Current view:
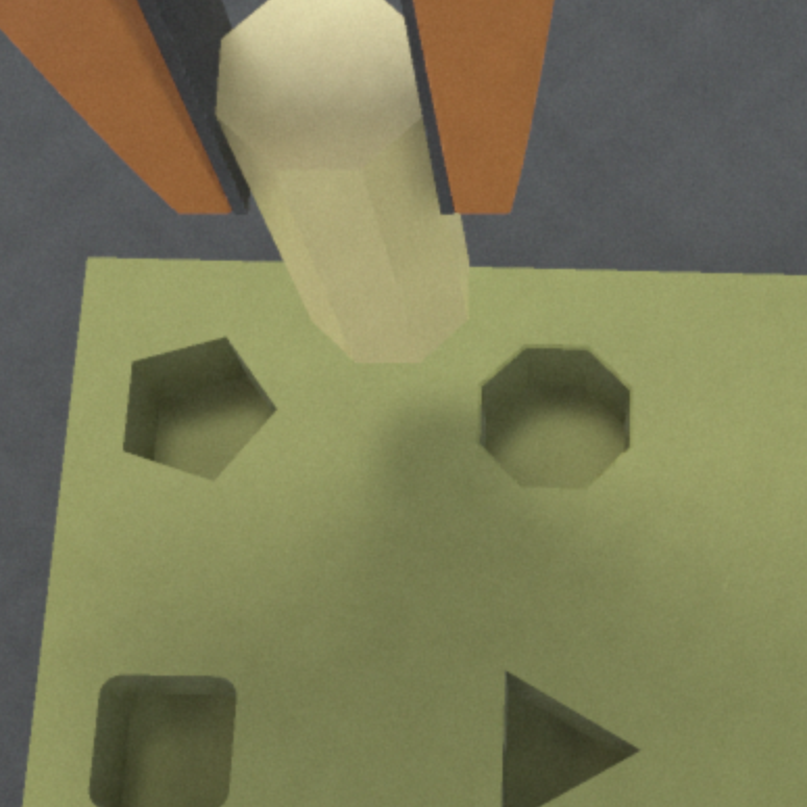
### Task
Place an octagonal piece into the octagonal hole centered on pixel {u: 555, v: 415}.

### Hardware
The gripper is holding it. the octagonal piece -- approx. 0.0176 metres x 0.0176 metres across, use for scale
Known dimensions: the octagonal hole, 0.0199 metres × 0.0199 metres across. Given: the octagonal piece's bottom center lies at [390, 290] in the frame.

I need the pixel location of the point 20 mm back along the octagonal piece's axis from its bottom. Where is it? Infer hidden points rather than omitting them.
[357, 187]
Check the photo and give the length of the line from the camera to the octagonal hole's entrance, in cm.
16.7 cm
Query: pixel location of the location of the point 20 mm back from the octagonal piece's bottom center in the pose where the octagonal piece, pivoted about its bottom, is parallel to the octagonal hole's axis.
[364, 183]
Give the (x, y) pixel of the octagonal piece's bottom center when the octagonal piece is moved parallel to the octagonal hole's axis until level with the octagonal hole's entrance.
[414, 390]
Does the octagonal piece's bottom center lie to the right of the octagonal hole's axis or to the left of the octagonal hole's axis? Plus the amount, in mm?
18 mm left
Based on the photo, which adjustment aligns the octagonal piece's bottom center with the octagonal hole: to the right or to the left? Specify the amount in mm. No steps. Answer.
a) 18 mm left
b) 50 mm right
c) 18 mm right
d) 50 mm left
c
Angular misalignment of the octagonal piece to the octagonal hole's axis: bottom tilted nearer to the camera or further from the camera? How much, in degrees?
1 degree further
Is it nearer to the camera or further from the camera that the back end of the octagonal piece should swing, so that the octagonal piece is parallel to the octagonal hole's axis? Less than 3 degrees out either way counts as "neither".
neither
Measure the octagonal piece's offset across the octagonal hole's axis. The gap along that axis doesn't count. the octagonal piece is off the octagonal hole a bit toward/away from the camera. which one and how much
away, 6 mm
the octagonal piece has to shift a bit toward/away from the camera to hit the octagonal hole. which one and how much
toward, 6 mm
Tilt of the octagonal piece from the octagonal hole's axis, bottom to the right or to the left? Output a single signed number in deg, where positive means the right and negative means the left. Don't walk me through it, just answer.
2
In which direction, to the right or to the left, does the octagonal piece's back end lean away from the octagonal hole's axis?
left
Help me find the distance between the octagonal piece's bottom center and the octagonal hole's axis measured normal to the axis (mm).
19
